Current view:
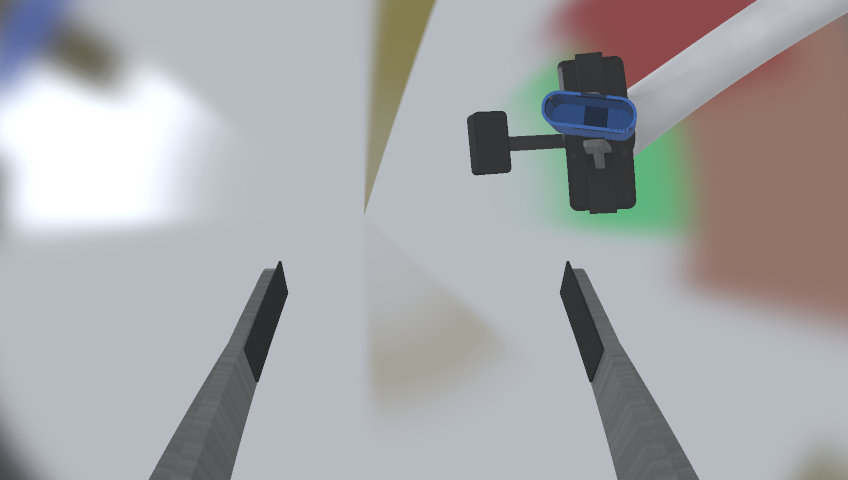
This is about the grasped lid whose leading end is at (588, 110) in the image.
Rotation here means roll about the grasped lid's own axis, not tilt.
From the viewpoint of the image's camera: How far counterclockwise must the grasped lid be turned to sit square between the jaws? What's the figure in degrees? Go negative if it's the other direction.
+10.9
